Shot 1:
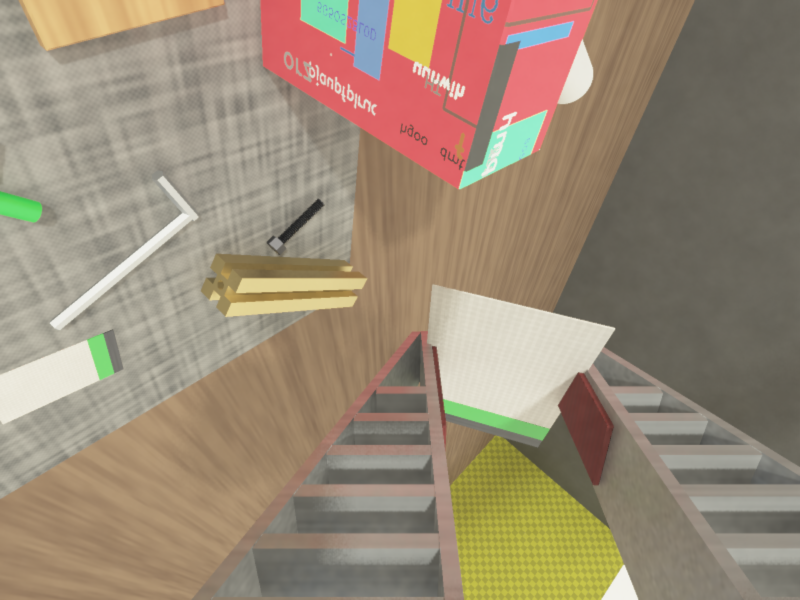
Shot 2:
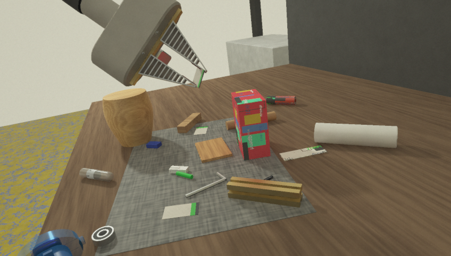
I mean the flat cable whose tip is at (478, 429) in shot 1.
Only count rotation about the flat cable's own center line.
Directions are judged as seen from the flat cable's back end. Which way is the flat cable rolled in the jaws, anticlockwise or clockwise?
Clockwise
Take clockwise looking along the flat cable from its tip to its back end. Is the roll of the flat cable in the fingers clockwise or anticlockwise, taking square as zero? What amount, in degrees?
17.0 deg anticlockwise
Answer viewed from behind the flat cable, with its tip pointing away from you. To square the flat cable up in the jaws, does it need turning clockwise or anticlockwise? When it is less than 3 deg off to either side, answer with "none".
Anticlockwise
